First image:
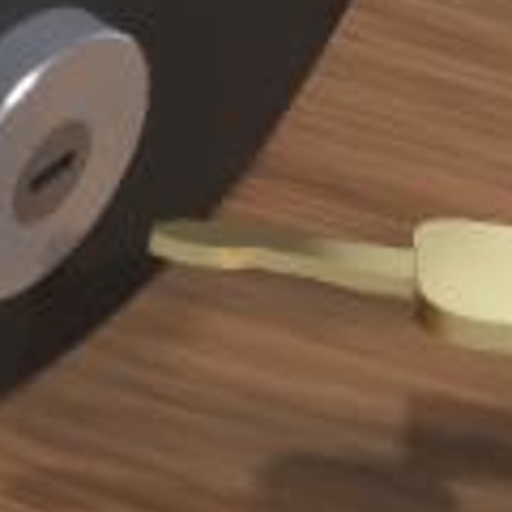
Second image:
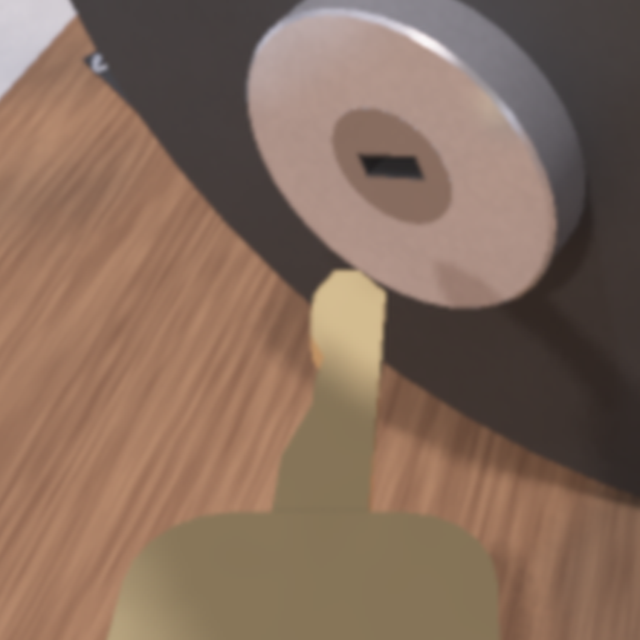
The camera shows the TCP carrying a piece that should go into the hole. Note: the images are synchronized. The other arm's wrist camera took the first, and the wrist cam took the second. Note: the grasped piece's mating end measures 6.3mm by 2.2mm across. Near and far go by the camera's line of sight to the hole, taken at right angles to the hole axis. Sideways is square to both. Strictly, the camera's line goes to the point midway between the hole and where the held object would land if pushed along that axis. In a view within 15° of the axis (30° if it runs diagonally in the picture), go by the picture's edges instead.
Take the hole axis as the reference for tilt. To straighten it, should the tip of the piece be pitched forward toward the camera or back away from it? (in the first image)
The tip should be pitched back away from the camera.
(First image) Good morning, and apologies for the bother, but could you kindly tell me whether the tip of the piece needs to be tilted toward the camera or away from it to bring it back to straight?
Away
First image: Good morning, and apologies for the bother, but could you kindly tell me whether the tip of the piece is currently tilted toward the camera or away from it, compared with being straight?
Toward
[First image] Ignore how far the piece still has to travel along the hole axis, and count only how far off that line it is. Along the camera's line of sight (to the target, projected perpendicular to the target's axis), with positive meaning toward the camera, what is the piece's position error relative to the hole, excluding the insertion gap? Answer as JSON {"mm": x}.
{"mm": -4}
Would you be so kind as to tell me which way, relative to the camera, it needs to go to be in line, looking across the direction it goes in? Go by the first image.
Toward the camera
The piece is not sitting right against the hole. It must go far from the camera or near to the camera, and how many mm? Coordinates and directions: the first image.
Near to the camera, by 4 mm.
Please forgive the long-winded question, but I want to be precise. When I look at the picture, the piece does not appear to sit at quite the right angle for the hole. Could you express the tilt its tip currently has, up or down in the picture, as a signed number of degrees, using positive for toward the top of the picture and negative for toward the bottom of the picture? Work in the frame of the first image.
-25°
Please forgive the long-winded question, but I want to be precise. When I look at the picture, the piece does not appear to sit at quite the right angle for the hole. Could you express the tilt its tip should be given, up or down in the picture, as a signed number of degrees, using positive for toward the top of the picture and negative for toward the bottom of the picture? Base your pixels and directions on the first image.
+25°
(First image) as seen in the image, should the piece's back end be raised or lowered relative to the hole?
it should be lowered.
